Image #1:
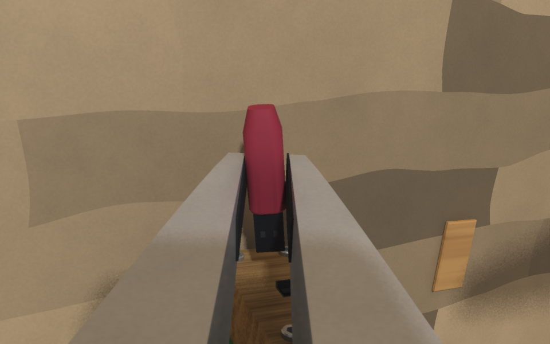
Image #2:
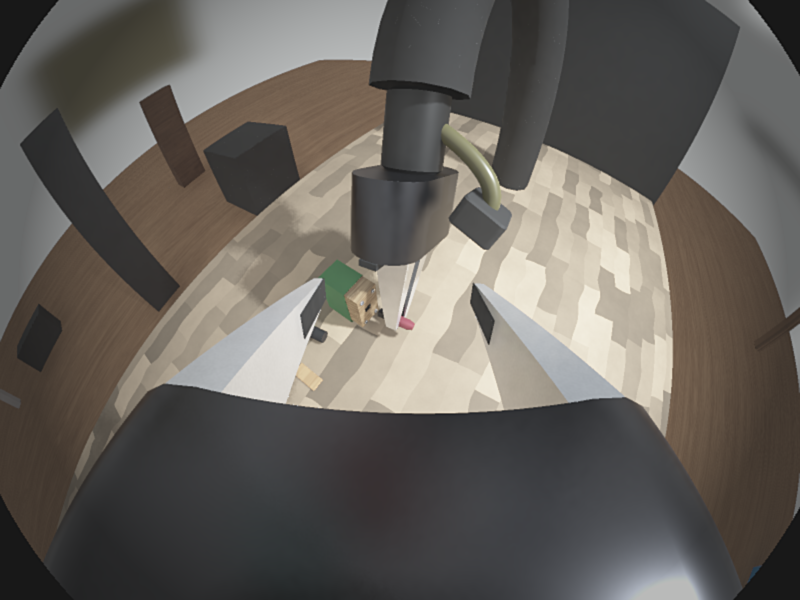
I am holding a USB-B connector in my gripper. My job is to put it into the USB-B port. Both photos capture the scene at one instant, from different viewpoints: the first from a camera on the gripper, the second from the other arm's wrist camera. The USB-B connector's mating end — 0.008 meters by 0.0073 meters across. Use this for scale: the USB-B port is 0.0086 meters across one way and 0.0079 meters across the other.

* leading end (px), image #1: x=270, y=246
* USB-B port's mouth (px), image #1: x=292, y=287
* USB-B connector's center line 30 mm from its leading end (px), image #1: x=263, y=144
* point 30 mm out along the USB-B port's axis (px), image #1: x=304, y=186
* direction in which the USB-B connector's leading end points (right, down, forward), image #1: [0.06, 0.94, 0.34]
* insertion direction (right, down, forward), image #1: [-0.10, 0.96, 0.27]
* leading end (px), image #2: x=379, y=312
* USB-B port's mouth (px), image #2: x=367, y=307
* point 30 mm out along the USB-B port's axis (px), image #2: x=391, y=323
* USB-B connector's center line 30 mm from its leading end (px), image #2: x=404, y=323
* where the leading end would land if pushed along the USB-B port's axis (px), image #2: x=371, y=307
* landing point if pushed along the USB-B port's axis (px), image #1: x=267, y=278
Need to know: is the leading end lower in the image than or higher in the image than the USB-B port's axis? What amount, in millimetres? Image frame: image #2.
higher, 3 mm
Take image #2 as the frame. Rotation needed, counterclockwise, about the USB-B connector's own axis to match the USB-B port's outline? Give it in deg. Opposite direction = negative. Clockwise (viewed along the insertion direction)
22.5
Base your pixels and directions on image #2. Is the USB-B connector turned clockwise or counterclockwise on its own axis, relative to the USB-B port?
clockwise
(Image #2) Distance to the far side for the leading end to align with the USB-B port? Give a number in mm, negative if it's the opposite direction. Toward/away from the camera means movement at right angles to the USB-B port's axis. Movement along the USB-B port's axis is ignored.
-8
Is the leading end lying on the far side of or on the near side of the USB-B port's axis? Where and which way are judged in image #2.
far side
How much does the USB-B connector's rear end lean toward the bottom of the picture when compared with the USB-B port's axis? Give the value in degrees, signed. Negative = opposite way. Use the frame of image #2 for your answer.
-9.4
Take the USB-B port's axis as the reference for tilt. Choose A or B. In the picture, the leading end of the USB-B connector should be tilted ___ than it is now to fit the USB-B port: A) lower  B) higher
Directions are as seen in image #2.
B
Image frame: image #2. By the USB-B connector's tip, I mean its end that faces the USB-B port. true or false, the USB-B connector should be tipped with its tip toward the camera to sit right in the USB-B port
false
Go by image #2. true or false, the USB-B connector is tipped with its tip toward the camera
true
